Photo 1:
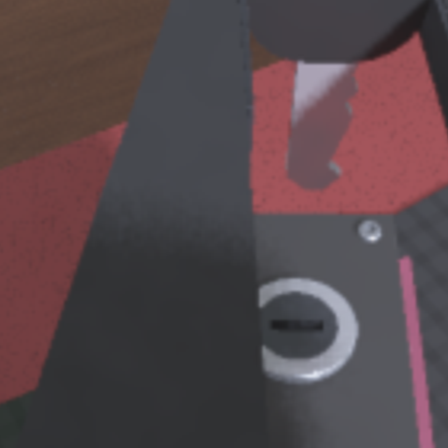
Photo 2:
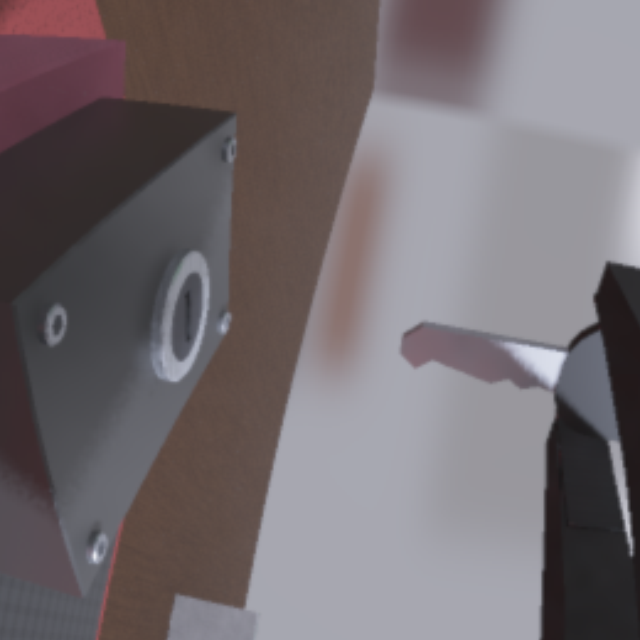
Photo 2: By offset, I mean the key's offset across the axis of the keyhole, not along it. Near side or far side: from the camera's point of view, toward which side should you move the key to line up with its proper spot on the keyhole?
Near side

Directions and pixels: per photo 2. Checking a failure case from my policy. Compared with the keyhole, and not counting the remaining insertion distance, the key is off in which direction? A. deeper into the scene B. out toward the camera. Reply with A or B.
A

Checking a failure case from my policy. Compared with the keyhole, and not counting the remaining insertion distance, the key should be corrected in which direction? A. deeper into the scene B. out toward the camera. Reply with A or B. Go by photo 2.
B

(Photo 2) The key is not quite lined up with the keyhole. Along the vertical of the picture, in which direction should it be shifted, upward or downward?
Downward

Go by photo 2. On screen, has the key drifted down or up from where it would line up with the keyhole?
Up
